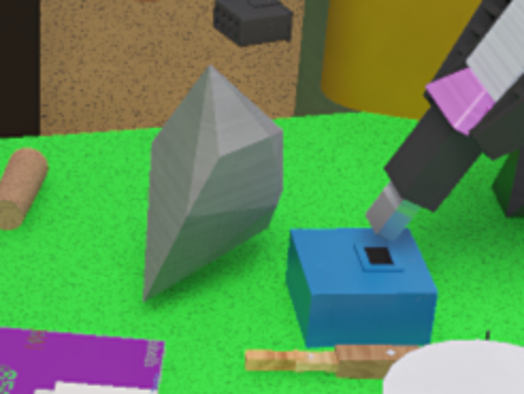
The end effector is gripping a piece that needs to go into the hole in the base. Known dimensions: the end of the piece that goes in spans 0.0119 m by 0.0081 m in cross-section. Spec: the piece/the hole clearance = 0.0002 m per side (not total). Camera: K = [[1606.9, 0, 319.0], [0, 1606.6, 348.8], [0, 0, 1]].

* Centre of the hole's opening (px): (378, 255)
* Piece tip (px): (378, 228)
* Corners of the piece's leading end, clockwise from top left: (364, 215), (381, 222), (392, 241), (375, 234)
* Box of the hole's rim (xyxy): [363, 246, 394, 265]
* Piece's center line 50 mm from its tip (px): (467, 115)
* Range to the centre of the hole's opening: 55.3 cm
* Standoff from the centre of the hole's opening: 7.8 mm
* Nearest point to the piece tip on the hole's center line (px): (381, 236)
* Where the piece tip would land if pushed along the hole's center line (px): (375, 248)
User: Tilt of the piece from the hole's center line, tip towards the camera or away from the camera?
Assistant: Towards
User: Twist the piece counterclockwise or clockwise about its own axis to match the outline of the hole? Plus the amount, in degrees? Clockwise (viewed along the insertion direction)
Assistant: Can't tell exactly from this view: somewhere between 18° clockwise and 11° counterclockwise. I'd look again from closer, or from another side.
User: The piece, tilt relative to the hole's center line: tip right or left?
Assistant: Left
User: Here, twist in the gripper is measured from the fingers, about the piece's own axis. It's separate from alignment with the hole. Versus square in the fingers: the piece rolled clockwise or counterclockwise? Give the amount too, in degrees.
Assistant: Unclear from this view: probably between 5° clockwise and 24° counterclockwise. I'd look again from closer, or from another side.
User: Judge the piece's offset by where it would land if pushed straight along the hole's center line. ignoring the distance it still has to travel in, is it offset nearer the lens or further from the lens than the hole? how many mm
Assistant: further from the lens, 5.1 mm
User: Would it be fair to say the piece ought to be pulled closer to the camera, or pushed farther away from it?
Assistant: pulled
